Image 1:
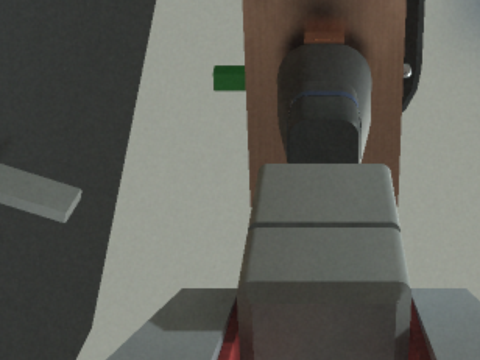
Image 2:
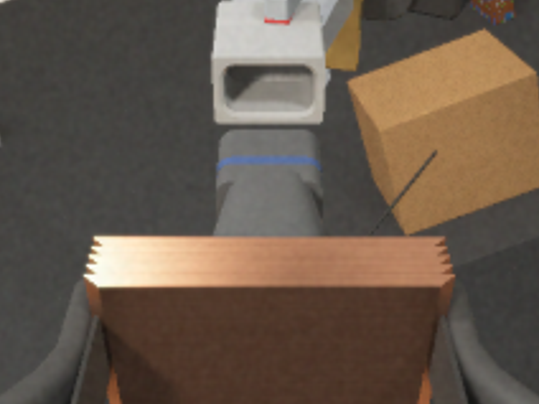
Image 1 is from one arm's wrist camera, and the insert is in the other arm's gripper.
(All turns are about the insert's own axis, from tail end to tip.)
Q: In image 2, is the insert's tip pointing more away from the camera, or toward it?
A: away
